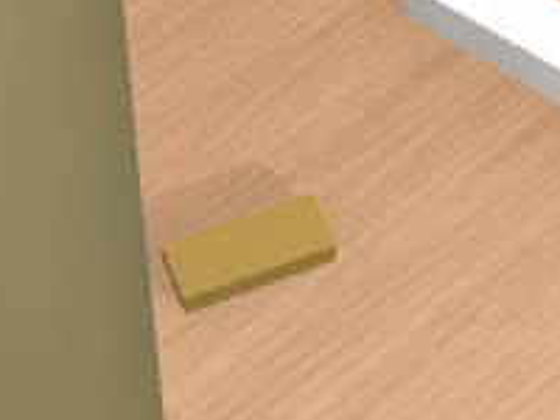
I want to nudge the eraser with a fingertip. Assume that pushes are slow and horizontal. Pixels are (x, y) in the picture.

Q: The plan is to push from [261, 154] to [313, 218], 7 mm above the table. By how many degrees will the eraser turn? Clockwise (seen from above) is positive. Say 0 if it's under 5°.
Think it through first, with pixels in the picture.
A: In the picture, it goes mostly down.
The center of mass is at [248, 252].
The push's line passes right of the center of mass.
Pushing down, right of the center of mass, turns it clockwise.
Answer: 19
